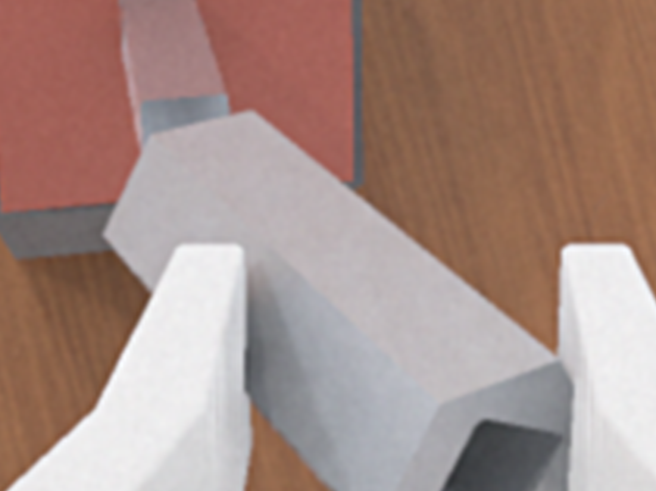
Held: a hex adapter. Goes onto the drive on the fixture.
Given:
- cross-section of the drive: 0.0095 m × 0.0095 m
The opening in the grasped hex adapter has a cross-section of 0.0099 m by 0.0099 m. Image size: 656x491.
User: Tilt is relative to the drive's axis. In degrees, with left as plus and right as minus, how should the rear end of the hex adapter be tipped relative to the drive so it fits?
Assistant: +19°

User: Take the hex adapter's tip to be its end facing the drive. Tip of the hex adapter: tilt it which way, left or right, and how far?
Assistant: 19° to the right

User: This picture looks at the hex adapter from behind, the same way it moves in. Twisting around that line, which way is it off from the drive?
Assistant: Clockwise.

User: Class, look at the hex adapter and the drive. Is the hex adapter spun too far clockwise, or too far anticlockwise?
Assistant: clockwise

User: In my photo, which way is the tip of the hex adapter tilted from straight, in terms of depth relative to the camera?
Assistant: Toward the camera

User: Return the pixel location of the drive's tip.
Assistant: (186,137)

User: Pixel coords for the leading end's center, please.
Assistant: (203,205)

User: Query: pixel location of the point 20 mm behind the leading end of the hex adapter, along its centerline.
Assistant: (304,301)

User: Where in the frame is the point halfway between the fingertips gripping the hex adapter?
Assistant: (402,350)

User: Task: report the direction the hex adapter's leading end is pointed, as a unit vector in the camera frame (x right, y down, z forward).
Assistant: [-0.54, -0.40, 0.74]

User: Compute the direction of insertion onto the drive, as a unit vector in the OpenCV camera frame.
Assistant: [-0.22, -0.39, 0.90]

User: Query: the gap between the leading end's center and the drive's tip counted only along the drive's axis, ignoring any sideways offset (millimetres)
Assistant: 17.5 mm

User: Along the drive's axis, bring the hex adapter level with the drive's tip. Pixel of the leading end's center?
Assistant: (186,137)

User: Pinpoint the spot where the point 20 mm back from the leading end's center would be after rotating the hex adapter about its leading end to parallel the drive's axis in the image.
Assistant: (227,302)

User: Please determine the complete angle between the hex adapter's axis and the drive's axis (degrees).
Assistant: 21°
